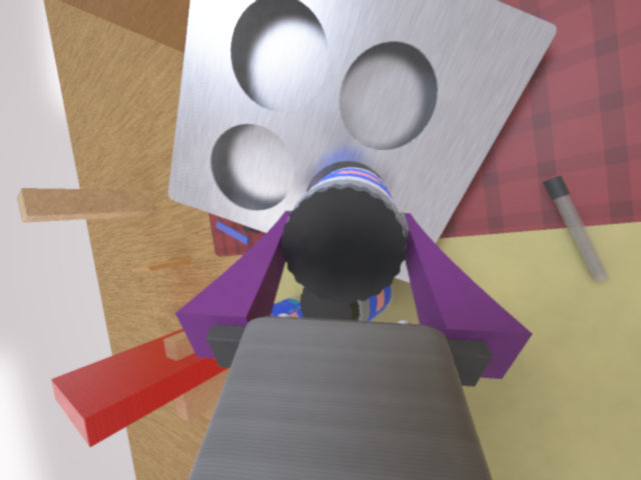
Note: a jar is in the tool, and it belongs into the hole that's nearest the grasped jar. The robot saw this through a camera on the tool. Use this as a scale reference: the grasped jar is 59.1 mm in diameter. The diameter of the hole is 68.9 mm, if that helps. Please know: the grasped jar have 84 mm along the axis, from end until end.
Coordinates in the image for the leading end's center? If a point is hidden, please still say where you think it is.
(350, 208)
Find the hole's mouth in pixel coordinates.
(346, 204)
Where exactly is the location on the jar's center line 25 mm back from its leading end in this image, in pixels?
(348, 216)
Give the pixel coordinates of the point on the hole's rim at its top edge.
(347, 161)
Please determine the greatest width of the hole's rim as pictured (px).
84 px
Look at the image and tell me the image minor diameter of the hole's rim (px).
81 px
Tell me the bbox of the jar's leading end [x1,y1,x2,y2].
[314, 170, 388, 243]
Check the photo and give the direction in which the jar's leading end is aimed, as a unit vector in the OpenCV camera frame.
[0.15, -0.33, 0.93]
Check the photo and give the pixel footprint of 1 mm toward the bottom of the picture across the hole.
1.2
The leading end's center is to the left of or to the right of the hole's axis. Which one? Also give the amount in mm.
Right, 3.1 mm
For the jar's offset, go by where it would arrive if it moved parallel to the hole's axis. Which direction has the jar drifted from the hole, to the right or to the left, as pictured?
It has drifted to the right.
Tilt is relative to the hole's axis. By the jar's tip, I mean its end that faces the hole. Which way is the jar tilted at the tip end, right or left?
Right
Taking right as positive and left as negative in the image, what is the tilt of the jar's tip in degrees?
4°
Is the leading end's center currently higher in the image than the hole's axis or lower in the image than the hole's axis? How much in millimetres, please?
Higher, 3.0 mm
